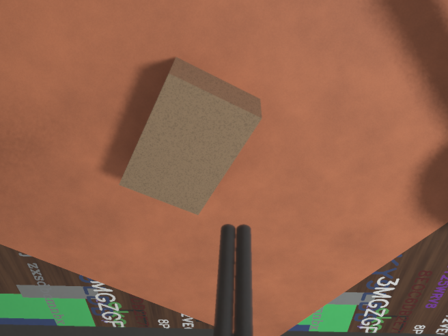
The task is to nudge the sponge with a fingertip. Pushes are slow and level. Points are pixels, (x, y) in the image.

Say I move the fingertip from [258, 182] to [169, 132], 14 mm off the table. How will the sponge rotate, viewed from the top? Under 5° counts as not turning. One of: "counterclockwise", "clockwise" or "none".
none

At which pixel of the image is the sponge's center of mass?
[188, 142]
